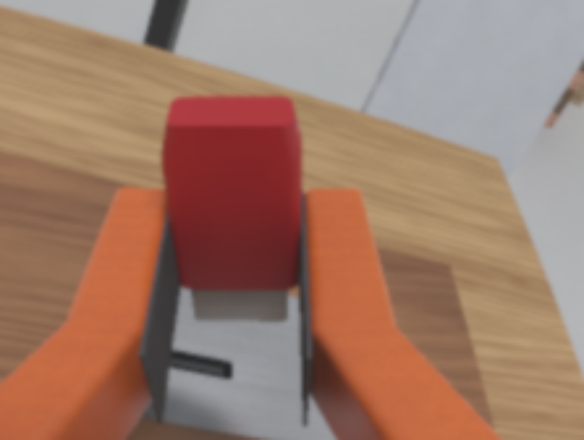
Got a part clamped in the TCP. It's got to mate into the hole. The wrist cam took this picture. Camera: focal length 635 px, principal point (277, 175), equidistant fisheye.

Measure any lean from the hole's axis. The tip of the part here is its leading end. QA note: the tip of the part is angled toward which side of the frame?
Right
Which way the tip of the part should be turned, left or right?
It should be turned to the left.
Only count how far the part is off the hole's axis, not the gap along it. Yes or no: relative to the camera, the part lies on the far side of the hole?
Yes
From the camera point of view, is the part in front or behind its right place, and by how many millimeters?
Behind, 2.0 mm
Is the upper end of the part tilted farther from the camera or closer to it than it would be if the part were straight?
closer
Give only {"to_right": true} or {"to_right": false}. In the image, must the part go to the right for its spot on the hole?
{"to_right": false}
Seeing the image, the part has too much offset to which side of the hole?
The right
